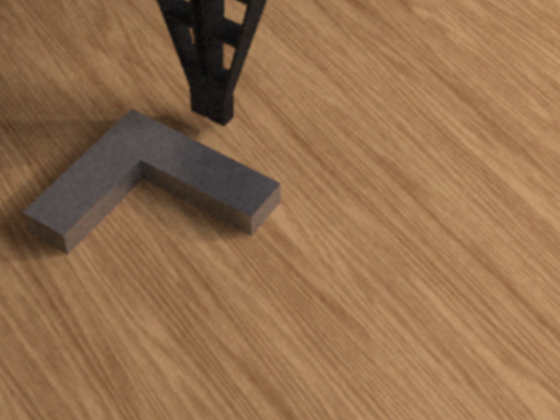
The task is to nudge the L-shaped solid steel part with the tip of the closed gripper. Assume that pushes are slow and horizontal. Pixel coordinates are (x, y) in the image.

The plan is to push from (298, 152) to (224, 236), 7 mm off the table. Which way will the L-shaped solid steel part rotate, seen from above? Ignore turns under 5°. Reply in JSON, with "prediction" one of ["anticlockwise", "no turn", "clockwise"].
{"prediction": "clockwise"}
